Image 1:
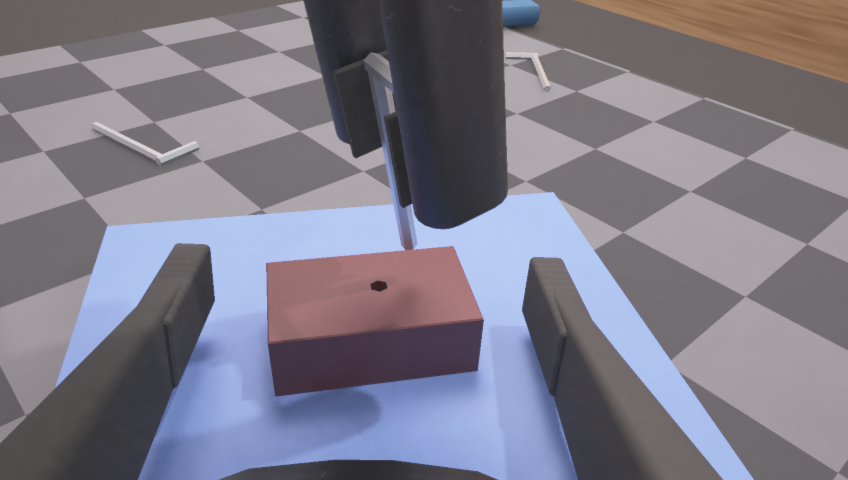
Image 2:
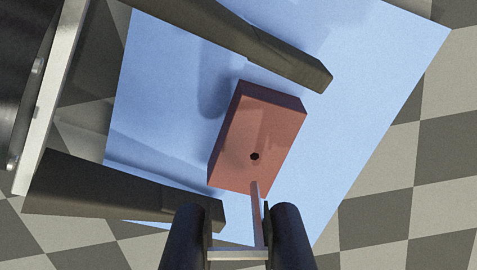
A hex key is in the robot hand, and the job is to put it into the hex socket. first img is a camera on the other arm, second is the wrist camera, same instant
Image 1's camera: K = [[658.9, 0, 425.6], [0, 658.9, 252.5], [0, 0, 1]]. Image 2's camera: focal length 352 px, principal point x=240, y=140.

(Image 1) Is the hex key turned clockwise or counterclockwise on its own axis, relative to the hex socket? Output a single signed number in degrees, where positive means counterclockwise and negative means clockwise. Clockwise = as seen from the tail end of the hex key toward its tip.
19
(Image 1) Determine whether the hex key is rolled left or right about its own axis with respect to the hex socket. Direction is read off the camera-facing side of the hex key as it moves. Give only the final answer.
right
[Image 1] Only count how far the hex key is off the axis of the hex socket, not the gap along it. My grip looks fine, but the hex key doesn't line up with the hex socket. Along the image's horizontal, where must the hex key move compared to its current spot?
To the left of it.
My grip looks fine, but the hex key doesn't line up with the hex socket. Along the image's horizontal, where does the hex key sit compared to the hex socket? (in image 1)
To the right of it.
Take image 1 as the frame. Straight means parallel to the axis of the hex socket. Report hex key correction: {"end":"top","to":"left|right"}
{"end":"top","to":"right"}
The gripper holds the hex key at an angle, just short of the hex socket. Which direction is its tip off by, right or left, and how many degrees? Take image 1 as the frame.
Right, 9 degrees
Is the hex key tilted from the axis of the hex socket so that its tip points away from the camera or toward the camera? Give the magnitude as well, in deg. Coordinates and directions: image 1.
away, 9 degrees
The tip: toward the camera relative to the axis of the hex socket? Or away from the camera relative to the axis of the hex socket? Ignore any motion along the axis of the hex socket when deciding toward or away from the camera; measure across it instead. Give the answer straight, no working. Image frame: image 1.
away
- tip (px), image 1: x=409, y=245
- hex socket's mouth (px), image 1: x=378, y=285
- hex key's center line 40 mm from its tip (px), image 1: x=381, y=88
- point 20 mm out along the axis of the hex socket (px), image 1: x=378, y=212
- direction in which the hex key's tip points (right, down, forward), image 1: [0.11, 0.71, 0.70]
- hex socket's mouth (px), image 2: x=254, y=156
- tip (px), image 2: x=254, y=184
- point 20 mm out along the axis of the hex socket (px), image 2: x=259, y=186
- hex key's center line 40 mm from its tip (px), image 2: x=260, y=243
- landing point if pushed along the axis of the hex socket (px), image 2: x=251, y=170
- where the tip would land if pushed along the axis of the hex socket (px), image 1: x=408, y=278
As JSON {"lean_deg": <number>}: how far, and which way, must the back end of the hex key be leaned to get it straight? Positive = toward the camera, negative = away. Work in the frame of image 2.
{"lean_deg": -12}
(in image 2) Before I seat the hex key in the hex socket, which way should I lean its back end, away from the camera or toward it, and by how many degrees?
Away from the camera, by 12 degrees.
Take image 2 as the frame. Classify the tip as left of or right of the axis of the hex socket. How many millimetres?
left, 2.1 mm
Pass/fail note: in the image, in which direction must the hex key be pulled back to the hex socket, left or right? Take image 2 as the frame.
Right
